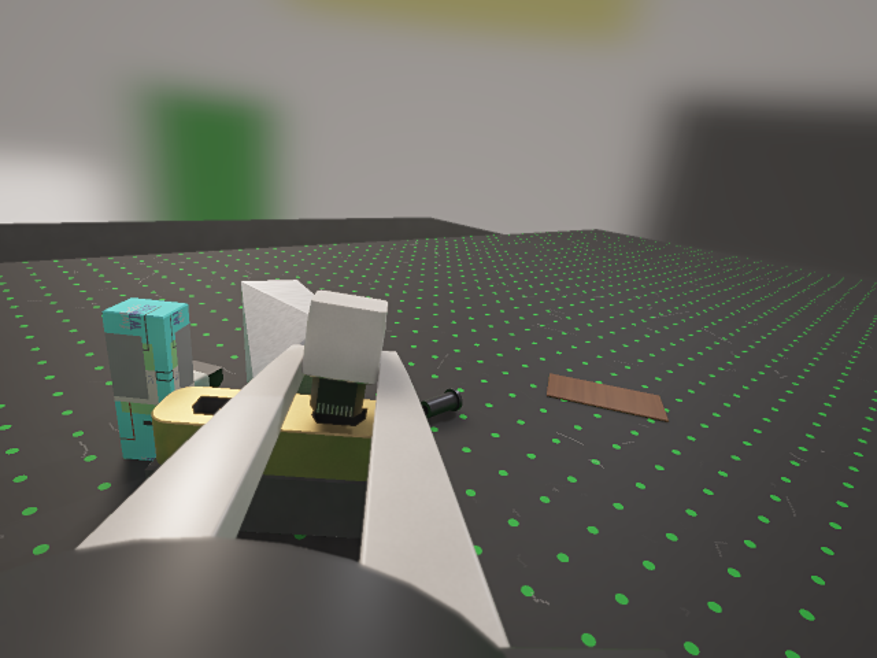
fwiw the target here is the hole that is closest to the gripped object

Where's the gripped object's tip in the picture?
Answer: [336, 407]
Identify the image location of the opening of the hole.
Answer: [339, 415]
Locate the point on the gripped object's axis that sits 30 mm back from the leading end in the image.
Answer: [347, 327]
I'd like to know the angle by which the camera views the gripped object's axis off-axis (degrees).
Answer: 64°
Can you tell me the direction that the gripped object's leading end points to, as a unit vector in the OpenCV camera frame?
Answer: [-0.18, 0.94, 0.28]
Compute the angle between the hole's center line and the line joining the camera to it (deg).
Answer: 60°
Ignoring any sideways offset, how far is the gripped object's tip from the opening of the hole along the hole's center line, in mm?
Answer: 2.3 mm
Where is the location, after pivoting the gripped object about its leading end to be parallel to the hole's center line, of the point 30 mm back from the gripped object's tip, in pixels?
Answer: [338, 328]
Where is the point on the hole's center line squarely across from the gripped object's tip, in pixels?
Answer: [339, 409]
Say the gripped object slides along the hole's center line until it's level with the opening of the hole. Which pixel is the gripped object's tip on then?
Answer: [335, 413]
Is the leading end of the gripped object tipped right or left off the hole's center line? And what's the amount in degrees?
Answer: Left, 5°
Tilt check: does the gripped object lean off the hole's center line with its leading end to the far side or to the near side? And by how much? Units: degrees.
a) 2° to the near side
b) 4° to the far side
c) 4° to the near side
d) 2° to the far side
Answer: c
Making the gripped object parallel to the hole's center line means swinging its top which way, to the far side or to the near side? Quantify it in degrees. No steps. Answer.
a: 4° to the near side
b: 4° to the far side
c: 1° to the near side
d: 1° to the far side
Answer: a
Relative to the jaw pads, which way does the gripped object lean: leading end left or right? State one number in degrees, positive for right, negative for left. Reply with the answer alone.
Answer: -5
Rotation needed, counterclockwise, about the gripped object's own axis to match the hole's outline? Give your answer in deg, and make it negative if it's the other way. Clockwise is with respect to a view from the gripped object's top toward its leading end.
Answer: -2
